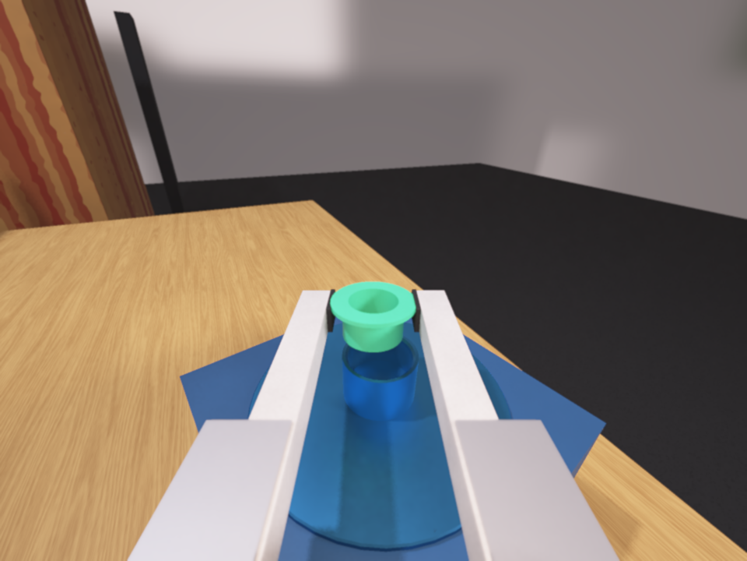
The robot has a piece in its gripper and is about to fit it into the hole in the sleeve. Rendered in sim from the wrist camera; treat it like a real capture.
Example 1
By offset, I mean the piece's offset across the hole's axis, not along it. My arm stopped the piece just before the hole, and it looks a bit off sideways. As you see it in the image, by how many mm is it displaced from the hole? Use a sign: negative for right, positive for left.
+4.1 mm
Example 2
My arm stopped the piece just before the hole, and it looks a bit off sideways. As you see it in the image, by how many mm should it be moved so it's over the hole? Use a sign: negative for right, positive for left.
-4.1 mm
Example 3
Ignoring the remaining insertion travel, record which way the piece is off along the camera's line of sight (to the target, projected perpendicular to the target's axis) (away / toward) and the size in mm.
Away, 2.9 mm
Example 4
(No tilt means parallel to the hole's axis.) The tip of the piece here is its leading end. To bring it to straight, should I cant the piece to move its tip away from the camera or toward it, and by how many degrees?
Tip away from the camera, 3.1°
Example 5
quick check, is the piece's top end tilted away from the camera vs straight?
yes
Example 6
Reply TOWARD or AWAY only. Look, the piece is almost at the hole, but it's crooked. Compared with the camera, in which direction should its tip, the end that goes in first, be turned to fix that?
AWAY
